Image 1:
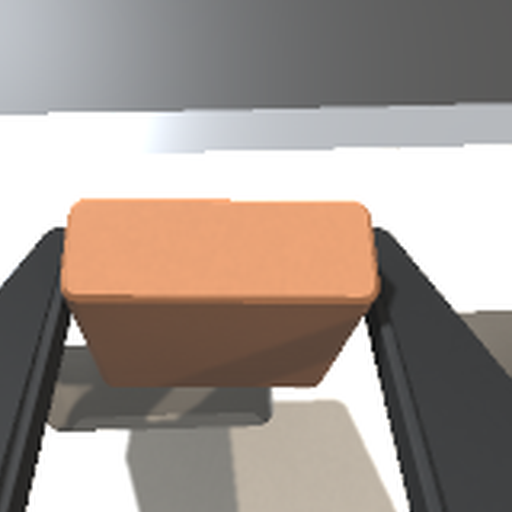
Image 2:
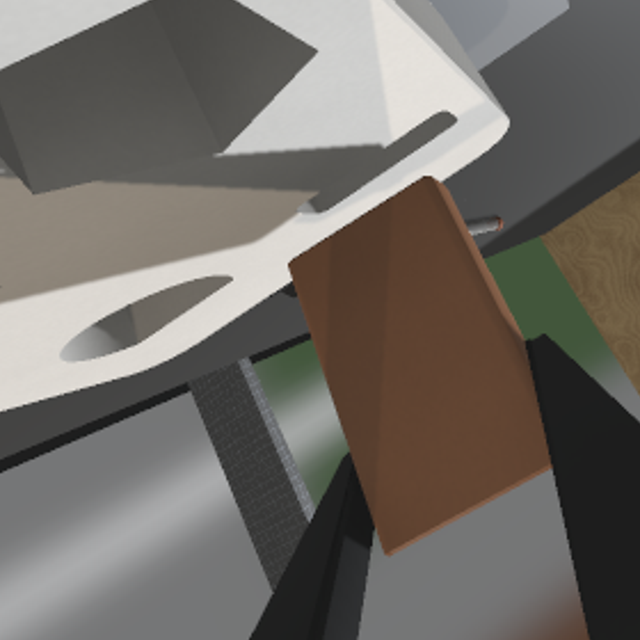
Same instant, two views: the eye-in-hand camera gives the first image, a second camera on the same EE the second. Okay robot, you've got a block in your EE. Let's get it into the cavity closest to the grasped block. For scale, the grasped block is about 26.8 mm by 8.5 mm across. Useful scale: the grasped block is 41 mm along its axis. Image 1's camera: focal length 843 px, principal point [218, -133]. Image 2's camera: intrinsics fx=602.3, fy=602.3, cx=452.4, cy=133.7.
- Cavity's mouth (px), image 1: [160, 384]
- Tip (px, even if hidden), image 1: [212, 348]
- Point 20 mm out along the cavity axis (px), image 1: [153, 309]
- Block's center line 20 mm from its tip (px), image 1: [215, 308]
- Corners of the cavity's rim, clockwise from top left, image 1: [53, 345], [269, 339], [275, 425], [42, 432]
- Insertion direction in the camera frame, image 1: [0.00, 0.79, 0.61]
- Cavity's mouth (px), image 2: [378, 165]
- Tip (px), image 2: [367, 224]
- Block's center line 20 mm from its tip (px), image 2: [417, 343]
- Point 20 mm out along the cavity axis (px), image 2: [441, 278]
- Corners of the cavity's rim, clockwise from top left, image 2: [290, 212], [443, 107], [460, 120], [321, 214]
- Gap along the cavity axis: 6.7 mm
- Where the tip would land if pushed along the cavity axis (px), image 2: [348, 188]
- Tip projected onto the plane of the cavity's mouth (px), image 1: [213, 371]

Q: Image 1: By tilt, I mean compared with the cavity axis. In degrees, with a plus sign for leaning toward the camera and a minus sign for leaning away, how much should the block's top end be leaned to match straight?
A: -12°

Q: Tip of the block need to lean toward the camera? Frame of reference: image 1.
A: Yes

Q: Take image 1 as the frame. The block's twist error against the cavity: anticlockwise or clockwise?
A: The twist error is clockwise.

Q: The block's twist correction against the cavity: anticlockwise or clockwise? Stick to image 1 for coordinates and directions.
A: The twist correction is anticlockwise.

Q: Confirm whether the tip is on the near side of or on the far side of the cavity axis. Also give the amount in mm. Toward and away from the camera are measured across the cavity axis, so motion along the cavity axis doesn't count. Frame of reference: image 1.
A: 0.9 mm to the far side

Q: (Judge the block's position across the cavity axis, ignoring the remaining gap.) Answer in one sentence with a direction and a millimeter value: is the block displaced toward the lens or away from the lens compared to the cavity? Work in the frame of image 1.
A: It is displaced 0.9 mm away from the lens.

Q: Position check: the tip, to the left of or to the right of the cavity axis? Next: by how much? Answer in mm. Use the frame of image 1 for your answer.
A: 6.7 mm right

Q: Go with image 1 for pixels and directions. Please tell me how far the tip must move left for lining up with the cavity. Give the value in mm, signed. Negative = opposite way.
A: 6.7

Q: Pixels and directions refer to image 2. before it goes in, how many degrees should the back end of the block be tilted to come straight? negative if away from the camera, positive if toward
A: -11°

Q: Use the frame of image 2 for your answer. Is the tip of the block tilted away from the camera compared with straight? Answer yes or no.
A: yes
